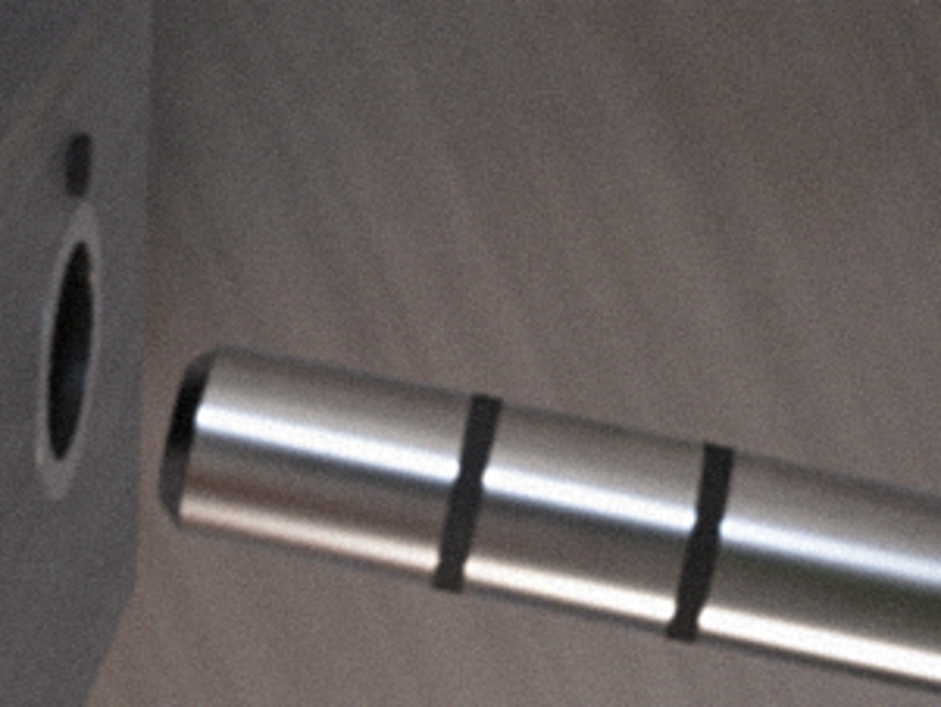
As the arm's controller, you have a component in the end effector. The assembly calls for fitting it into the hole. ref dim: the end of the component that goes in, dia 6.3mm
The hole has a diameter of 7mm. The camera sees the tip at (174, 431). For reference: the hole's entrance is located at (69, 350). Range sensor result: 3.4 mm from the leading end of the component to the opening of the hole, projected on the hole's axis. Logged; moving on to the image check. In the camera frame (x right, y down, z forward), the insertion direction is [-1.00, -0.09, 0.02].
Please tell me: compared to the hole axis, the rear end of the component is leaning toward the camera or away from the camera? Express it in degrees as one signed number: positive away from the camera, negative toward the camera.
4

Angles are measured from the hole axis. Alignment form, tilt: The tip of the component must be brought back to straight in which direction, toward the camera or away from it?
The tip must be brought back 4° away from the camera.

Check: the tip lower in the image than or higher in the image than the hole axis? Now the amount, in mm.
2.2 mm lower

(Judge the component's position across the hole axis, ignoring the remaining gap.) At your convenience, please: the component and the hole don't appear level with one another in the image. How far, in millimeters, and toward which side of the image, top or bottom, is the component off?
Toward the bottom, 2.2 mm

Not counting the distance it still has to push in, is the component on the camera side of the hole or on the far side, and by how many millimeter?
On the far side, 1.3 mm.

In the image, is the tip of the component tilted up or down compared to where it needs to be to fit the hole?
up

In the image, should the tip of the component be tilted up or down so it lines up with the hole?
down

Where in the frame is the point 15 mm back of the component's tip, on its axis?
(636, 529)

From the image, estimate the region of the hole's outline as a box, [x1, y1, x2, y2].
[44, 240, 92, 461]

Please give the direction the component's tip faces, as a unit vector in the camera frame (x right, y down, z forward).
[-0.98, -0.21, -0.03]

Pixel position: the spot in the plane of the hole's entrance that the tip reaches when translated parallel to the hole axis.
(69, 421)
